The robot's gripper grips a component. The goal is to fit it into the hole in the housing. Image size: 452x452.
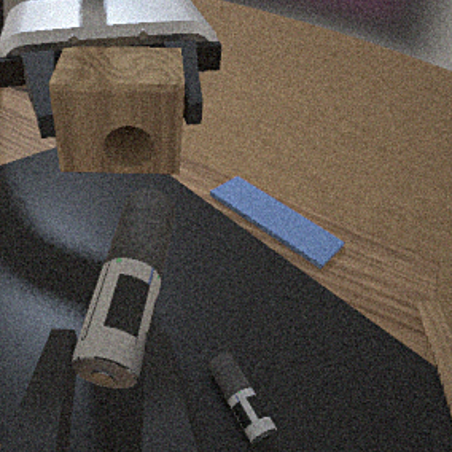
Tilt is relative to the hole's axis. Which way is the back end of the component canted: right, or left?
It's canted left.
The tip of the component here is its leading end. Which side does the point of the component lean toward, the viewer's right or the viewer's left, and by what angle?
The viewer's right, 10°
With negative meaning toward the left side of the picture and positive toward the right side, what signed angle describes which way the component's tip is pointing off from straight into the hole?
+10°
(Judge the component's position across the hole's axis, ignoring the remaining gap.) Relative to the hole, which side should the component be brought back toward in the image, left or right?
Left
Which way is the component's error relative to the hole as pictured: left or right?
Right
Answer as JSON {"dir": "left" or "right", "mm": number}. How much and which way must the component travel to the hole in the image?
{"dir": "left", "mm": 9}
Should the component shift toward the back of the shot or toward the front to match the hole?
Toward the front
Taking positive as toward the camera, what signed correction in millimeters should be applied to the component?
+4 mm
